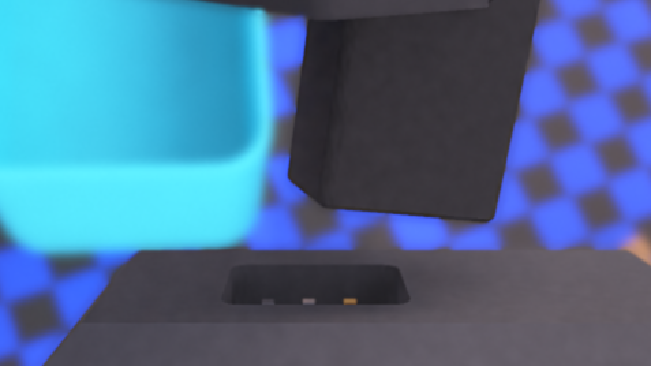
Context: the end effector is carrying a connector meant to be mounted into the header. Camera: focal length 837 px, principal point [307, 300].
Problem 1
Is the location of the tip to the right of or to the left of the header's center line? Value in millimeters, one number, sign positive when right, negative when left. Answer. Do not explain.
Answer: 4
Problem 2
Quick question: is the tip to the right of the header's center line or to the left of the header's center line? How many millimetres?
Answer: 4 mm right
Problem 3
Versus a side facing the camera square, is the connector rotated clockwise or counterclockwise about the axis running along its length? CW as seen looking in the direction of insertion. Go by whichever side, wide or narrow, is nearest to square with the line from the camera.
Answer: counterclockwise
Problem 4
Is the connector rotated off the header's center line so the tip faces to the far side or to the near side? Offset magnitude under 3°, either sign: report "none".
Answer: none
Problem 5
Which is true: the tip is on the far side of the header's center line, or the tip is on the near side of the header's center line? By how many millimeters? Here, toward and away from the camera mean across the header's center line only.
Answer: 3 mm to the near side
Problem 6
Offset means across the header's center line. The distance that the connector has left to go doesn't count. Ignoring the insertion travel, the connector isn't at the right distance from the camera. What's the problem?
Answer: It's too close to the camera.
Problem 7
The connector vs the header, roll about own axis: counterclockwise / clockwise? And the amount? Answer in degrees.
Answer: 15° counterclockwise
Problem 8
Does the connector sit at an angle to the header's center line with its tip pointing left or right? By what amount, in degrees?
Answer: 8° left
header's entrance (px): [315, 282]
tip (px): [386, 202]
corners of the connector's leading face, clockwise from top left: [282, 180], [440, 195], [499, 225], [318, 210]
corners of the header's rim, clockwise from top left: [232, 264], [397, 264], [412, 304], [219, 304]
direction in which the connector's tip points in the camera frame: [-0.14, 0.95, 0.29]
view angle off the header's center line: 73°
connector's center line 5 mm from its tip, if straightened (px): [388, 106]
